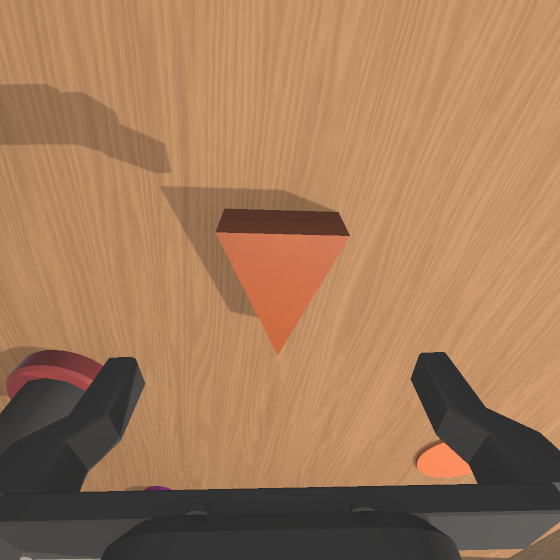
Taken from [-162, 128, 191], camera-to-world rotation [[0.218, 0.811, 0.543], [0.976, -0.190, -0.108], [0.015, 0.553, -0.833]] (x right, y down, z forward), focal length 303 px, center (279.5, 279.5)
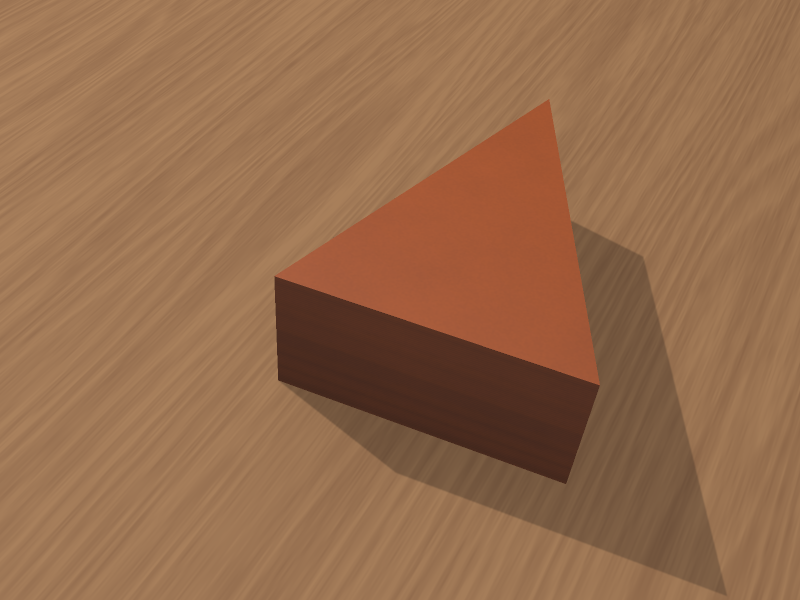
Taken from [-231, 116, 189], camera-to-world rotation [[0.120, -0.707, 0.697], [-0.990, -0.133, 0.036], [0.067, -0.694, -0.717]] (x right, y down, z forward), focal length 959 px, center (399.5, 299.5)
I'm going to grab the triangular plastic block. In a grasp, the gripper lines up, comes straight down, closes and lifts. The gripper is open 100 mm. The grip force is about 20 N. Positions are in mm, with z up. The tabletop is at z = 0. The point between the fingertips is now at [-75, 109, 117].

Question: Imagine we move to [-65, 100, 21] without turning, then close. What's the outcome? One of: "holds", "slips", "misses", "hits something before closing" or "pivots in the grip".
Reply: holds
